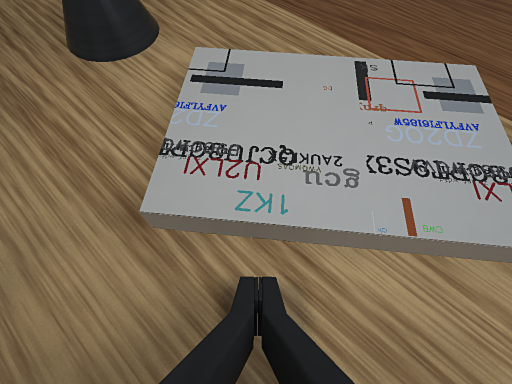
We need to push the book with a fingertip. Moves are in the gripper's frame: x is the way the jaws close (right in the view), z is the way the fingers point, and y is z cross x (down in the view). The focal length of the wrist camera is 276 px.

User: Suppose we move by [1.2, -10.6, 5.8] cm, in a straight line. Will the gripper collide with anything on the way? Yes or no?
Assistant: Yes

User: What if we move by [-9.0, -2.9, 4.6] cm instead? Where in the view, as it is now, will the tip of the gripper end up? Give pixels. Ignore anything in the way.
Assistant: [97, 195]
